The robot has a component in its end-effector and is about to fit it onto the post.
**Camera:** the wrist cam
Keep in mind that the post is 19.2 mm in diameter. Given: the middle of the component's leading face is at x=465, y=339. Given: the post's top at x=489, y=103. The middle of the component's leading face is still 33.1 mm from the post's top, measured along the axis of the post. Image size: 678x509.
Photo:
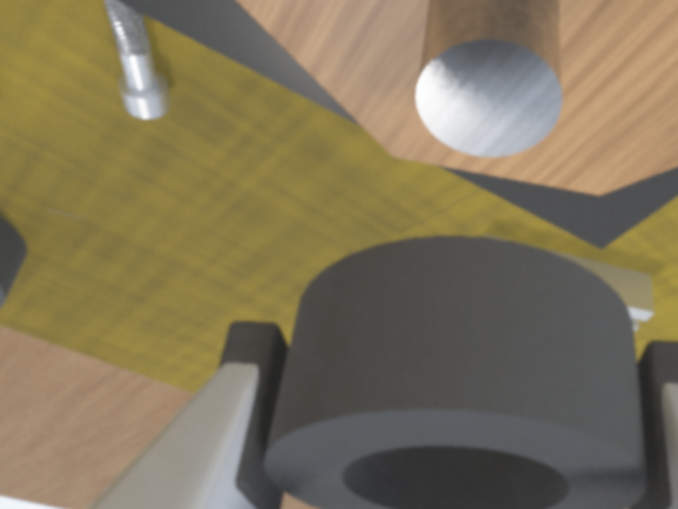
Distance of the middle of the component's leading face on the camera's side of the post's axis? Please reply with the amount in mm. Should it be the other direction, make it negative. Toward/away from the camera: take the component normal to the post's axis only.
-5.2

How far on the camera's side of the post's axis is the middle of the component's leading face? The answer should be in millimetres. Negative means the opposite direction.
-5.2

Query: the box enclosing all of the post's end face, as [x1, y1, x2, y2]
[417, 39, 561, 156]

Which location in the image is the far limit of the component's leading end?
x=463, y=407

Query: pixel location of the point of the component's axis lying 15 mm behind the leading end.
x=457, y=465

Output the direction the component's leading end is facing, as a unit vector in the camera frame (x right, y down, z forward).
[0.04, -0.86, 0.51]

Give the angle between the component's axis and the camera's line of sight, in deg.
60°

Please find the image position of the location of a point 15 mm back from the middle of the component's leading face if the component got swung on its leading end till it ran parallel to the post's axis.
x=458, y=465

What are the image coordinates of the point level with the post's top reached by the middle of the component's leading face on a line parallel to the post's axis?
x=477, y=132

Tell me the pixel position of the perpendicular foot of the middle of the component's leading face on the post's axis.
x=479, y=315
